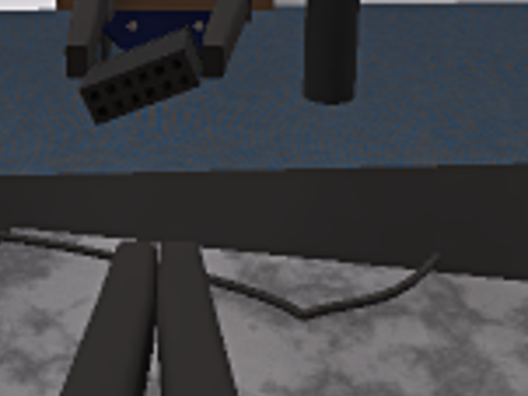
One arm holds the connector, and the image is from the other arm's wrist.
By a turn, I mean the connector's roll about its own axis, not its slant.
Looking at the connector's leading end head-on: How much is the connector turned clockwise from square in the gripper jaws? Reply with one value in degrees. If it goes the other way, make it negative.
-23

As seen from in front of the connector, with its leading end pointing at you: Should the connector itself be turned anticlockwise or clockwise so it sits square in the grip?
Clockwise

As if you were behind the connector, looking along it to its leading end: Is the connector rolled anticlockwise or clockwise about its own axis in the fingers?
Clockwise
